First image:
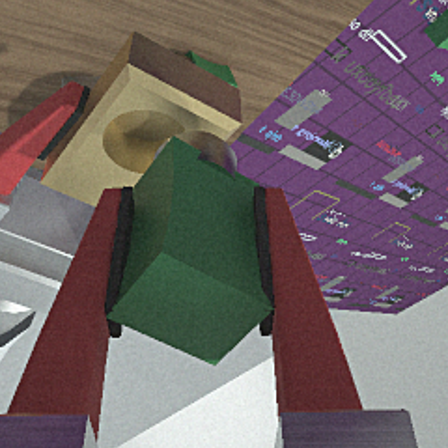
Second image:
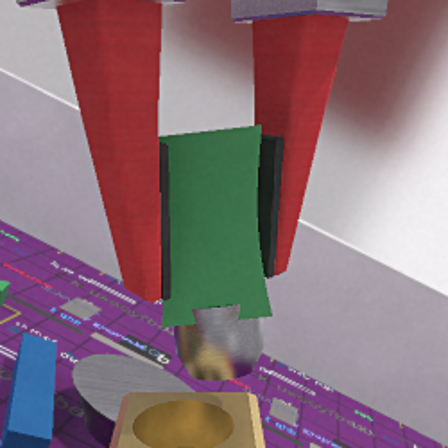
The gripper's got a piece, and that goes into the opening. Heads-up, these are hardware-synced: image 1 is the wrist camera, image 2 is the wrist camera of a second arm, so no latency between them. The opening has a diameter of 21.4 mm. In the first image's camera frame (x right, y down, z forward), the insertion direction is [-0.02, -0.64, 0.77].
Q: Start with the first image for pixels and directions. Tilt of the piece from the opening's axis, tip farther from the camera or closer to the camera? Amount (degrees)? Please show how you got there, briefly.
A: Tip at [195, 155]
30 mm back along its center line: [192, 244]
If it were straight, that would be at [193, 263]
The difference has a component of 17.1 px closer to the camera
At about 3.26 px/mm, that's 17.1 / 3.26 = 5.2 mm
Its back end leans asin(5.2 / 30) = 10° that way, so its tip points farther from the camera
So: farther, 10 degrees
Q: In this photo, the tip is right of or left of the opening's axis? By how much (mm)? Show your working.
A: Tip at [195, 155], opening at [146, 143]
Gap along the axis ≈ 7.9 mm
Pushed straight in, it lands at [196, 132]
Its miss has a component of 49.3 px right
Scale that way ≈ 4.12 px/mm
Offset = 49.3 / 4.12 = 12.0 mm
So: right, 12.0 mm
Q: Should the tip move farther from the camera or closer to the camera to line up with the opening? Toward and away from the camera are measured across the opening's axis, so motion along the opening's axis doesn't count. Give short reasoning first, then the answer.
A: The first image: tip at [195, 155], opening at [146, 143]
The second image: tip at [221, 370], opening at [183, 424]
Let g be the gap along the axis, d the offset away from the first image's camera, and s the offset to the right in the first image
s ≈ 12.0 mm
In the first image it looks 1.4 mm out along the axis: 0.68 g + 0.73 d - 0.04 s = 1.4
In the second image it looks 11.6 mm out along the axis: 0.86 g - 0.46 d + 0.23 s = 11.6
Solving: g = 7.8 mm, d = -4.7 mm
So: farther
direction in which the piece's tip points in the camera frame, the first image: [-0.02, -0.49, 0.87]
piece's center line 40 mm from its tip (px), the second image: [203, 172]
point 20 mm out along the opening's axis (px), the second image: [181, 335]
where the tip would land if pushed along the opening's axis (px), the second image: [221, 401]
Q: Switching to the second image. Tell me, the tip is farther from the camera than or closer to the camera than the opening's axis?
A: farther
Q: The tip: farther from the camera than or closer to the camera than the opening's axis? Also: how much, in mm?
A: farther, 9.9 mm
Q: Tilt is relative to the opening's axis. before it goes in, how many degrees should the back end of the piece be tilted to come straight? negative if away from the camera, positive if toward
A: +8°
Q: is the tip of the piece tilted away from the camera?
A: no
